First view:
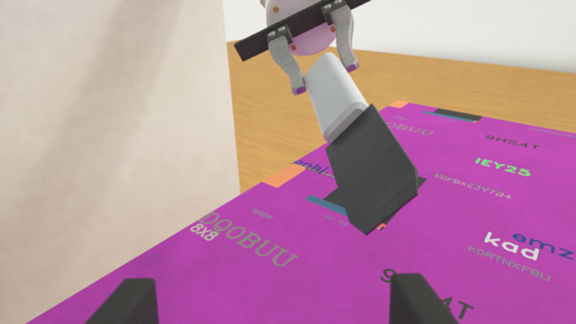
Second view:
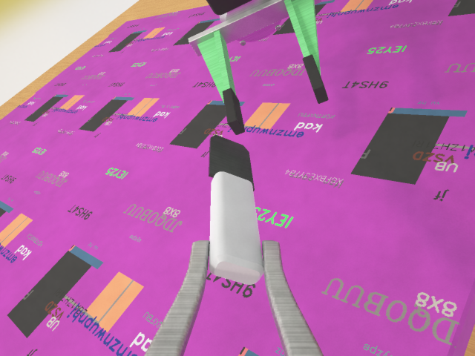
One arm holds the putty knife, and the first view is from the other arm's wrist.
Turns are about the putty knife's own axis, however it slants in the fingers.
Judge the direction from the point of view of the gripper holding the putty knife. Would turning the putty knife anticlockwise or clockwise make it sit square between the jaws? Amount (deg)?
anticlockwise, 24.6 degrees

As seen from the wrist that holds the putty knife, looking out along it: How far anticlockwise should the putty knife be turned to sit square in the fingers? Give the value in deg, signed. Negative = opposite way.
24.6

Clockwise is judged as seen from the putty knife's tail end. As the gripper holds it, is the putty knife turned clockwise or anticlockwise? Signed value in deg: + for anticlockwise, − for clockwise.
-24.6

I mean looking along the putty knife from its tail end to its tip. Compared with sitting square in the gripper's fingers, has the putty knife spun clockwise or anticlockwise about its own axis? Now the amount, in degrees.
clockwise, 24.6 degrees
